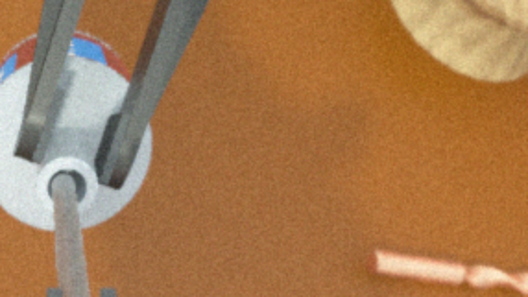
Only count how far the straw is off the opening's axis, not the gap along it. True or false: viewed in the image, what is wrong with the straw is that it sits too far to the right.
False

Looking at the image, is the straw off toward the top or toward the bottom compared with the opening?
It's off toward the top of the image.

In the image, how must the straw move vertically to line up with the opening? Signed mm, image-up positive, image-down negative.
-1 mm
